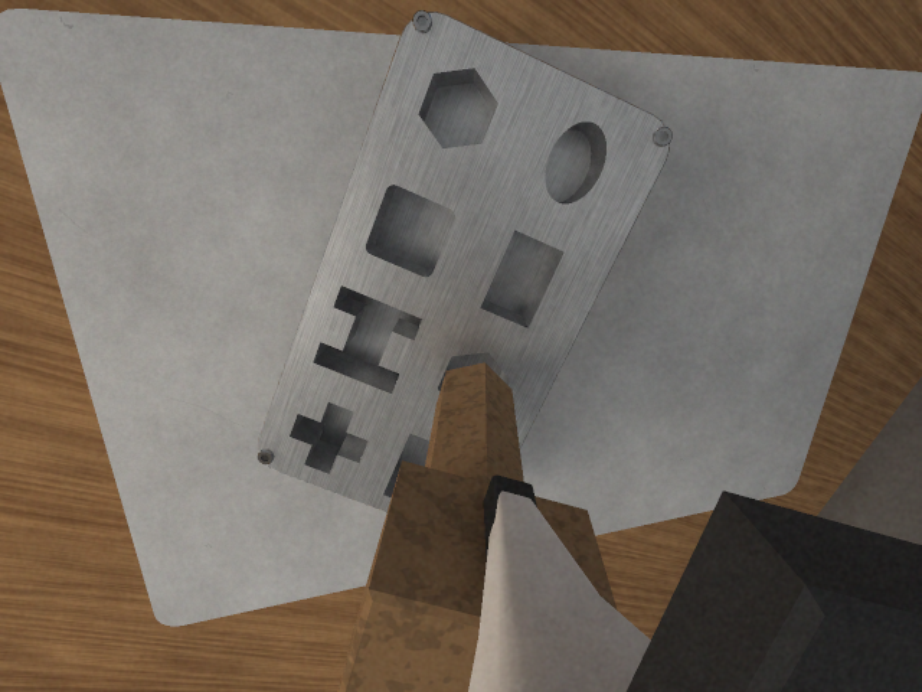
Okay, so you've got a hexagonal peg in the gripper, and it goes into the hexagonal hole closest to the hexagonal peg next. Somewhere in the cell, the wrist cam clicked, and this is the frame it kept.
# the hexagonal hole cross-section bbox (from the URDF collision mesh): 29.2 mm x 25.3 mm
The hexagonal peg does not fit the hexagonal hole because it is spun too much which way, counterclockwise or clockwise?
counterclockwise
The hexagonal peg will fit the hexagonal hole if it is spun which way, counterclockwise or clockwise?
clockwise
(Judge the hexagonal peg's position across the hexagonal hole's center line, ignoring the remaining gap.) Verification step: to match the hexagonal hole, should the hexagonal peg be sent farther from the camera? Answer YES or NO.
YES
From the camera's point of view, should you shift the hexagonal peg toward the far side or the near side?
The far side
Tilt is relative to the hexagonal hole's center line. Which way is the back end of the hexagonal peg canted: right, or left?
It's canted left.
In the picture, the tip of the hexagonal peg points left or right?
right
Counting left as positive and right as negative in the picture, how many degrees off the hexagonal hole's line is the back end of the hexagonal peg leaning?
2°
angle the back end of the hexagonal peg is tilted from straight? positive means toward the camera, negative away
-4°
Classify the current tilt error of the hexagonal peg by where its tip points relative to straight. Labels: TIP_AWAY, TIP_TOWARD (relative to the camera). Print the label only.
TIP_TOWARD
